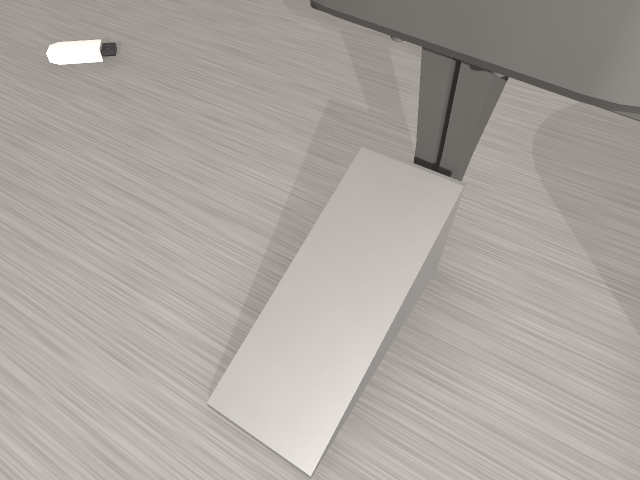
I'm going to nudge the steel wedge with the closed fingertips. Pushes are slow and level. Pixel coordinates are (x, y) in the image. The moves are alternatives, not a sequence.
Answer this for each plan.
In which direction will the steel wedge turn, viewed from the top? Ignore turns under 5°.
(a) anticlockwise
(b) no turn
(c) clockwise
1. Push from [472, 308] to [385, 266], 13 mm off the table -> a
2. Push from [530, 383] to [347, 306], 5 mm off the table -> c
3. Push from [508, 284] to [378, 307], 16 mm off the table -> c
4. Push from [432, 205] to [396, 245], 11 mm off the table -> b
